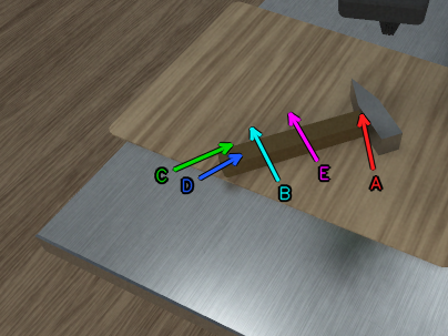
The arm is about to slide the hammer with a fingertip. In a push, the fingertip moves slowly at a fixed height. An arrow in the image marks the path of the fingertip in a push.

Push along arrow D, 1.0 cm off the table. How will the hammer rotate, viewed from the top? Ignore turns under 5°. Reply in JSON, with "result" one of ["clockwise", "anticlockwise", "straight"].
{"result": "straight"}
